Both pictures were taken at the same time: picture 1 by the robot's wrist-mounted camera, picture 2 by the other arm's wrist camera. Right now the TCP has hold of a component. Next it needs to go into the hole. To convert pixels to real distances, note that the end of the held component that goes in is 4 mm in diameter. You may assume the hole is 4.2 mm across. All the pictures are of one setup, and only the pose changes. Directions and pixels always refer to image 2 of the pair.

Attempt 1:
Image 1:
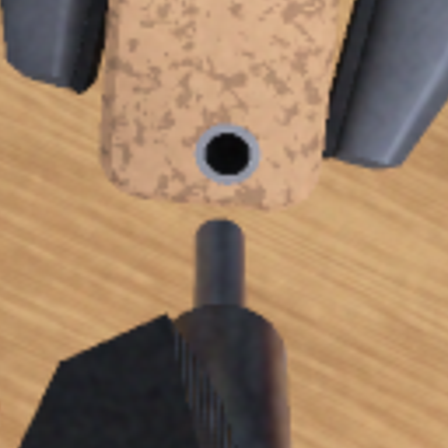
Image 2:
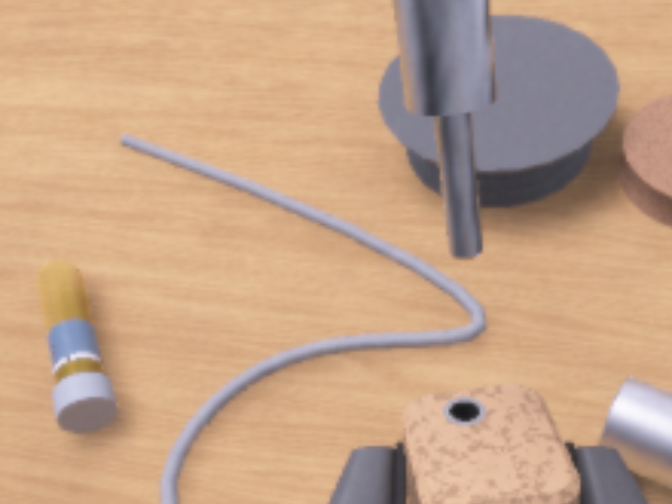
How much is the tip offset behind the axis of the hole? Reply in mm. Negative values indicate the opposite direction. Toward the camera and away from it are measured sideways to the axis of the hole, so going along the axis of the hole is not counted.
-4.1
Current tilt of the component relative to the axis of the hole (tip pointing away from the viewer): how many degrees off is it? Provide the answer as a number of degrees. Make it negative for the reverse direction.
-4
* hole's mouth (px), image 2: (464, 411)

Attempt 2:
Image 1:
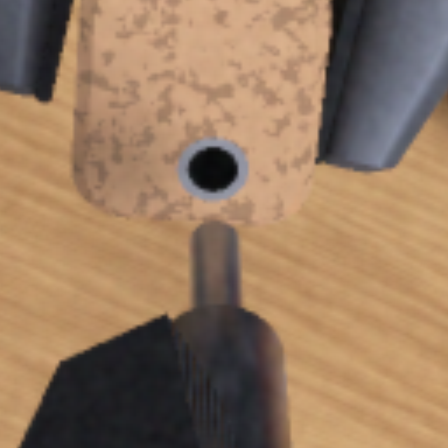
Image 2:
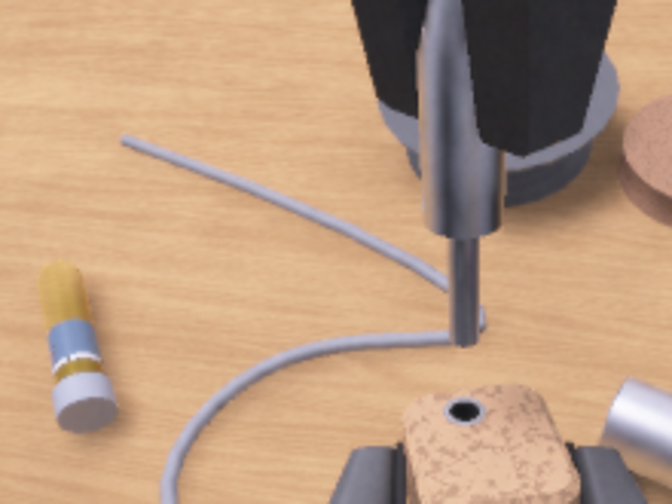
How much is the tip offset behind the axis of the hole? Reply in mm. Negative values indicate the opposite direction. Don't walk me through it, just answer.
0.1
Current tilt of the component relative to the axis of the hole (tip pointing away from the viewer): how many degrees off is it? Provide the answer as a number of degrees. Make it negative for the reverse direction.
0
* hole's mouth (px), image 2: (464, 411)

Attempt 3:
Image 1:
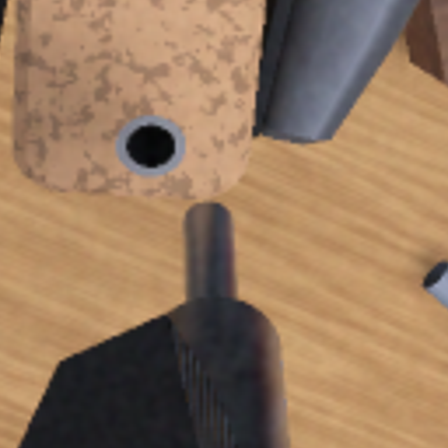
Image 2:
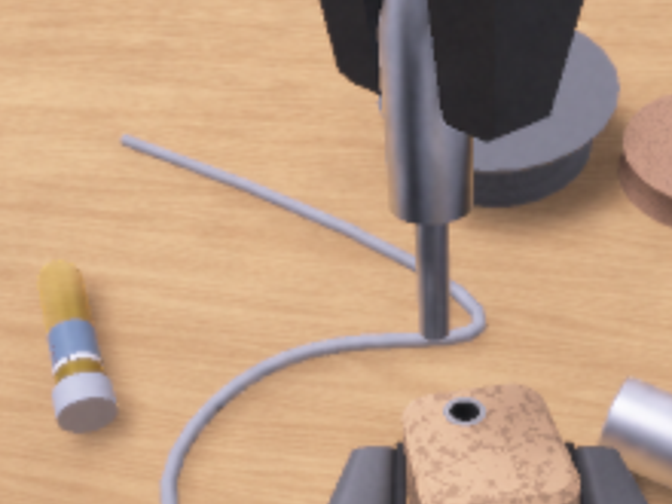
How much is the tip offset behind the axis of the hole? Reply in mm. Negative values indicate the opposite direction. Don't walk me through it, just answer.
-3.4
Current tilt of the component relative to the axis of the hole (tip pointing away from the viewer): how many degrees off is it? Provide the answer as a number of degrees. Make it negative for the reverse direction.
0
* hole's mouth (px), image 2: (464, 411)

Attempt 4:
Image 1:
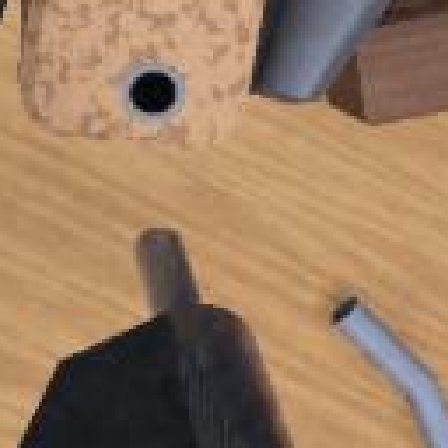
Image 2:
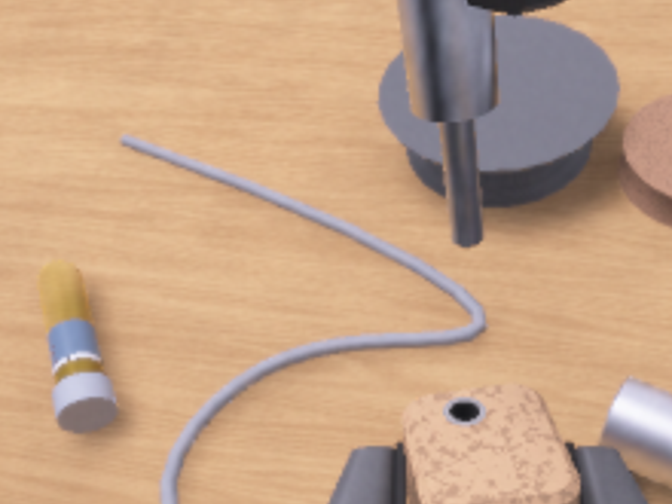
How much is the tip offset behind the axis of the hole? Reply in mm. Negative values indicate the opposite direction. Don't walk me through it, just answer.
0.8
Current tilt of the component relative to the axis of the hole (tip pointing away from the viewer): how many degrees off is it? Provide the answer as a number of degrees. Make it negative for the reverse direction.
4
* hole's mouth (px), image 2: (464, 411)

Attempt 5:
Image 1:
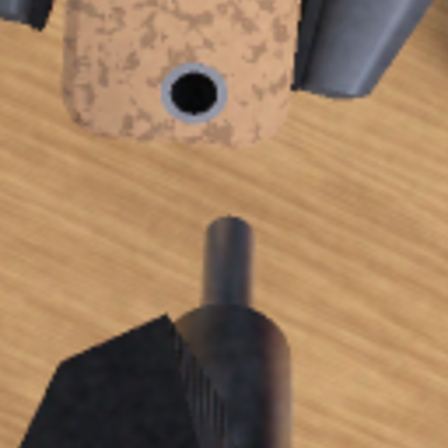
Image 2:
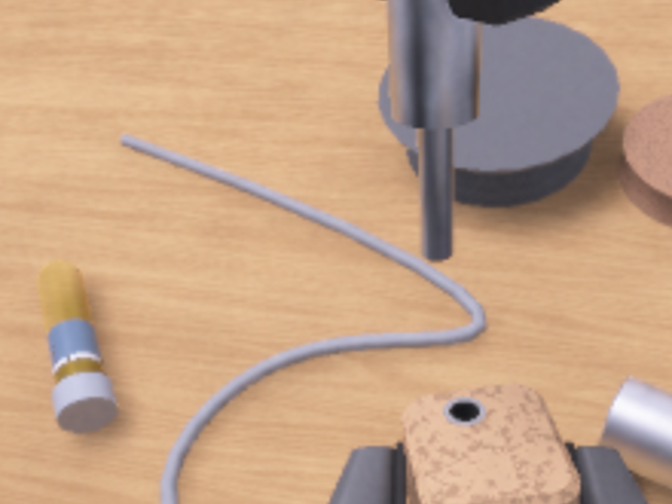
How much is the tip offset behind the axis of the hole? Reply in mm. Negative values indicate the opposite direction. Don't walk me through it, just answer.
-1.0
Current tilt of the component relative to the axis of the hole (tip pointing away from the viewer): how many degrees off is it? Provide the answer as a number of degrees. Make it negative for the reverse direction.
0
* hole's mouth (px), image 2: (464, 411)
